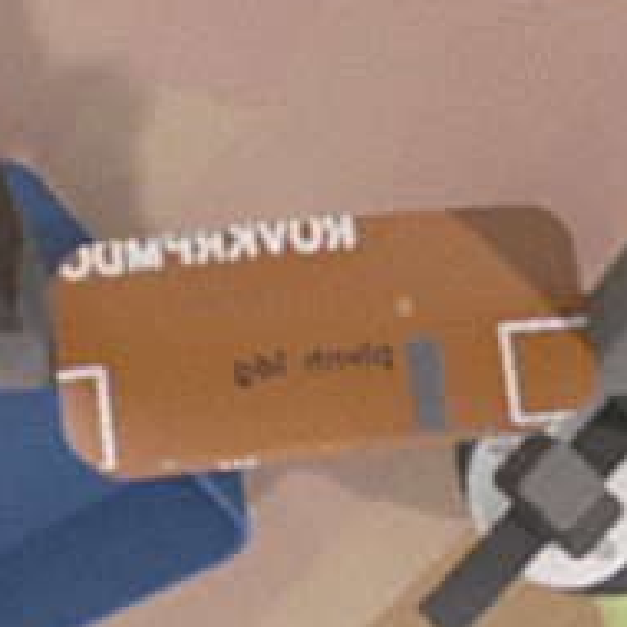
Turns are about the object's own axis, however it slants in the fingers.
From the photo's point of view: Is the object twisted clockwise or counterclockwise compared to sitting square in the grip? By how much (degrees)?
counterclockwise, 7°

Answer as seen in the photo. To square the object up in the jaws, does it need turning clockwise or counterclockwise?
clockwise

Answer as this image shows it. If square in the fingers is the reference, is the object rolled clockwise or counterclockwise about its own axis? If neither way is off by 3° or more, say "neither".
counterclockwise

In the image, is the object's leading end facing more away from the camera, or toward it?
away
